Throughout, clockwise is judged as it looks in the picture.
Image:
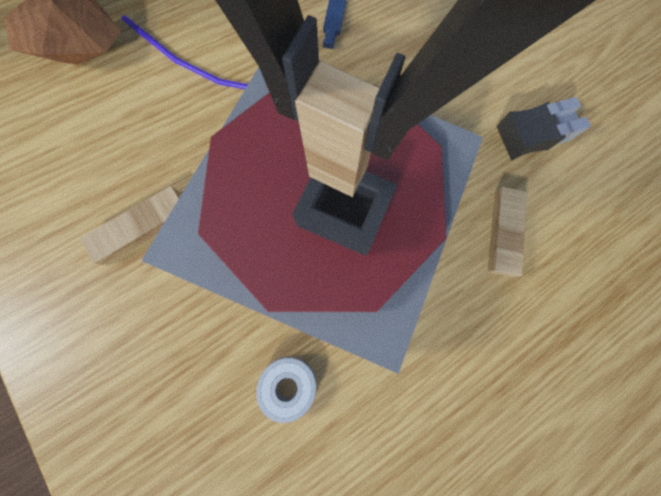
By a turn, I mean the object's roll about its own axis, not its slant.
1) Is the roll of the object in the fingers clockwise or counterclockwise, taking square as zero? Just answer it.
Clockwise
